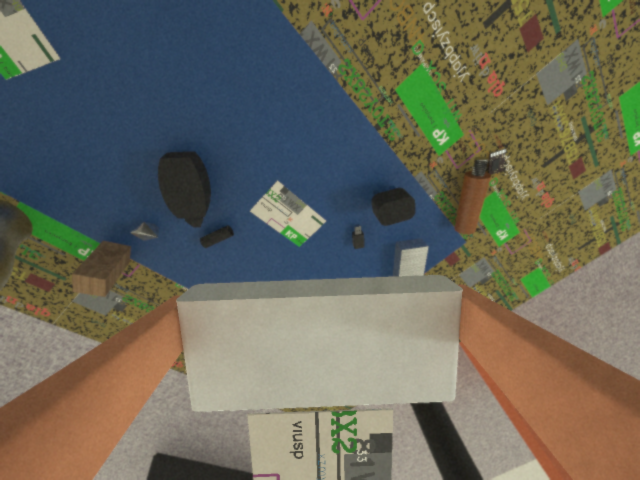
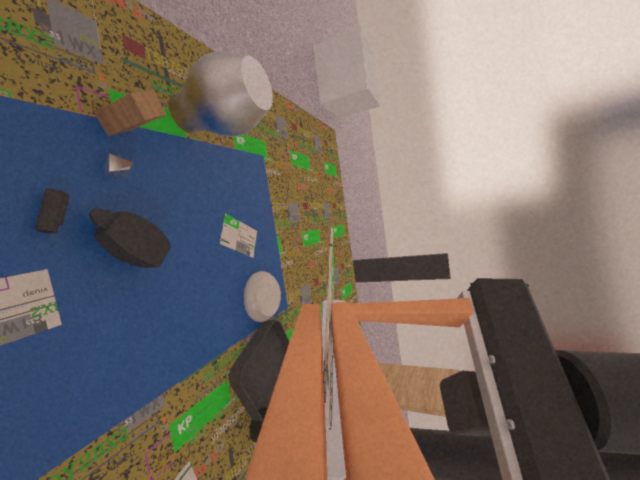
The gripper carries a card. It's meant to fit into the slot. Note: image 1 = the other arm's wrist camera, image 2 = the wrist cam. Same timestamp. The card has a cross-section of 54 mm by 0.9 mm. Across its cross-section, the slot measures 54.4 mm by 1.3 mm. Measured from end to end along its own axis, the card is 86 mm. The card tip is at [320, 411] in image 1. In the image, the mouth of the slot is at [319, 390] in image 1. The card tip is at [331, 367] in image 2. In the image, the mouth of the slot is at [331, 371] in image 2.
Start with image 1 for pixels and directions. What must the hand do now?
It's lined up and straight, so guide it straight in.
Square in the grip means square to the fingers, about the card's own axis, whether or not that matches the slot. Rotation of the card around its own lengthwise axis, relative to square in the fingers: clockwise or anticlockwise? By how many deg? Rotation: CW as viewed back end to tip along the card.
Clockwise, 6°
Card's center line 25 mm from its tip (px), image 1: [322, 466]
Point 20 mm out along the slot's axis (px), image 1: [321, 436]
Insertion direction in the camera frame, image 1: [-0.03, -0.98, -0.19]
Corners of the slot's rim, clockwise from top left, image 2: [332, 325], [334, 325], [331, 427], [328, 426]
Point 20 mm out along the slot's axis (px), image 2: [331, 362]
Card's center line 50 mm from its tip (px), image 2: [330, 337]
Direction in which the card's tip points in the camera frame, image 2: [0.04, 0.60, 0.80]
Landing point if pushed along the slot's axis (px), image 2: [331, 371]
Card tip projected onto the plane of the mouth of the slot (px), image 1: [319, 390]
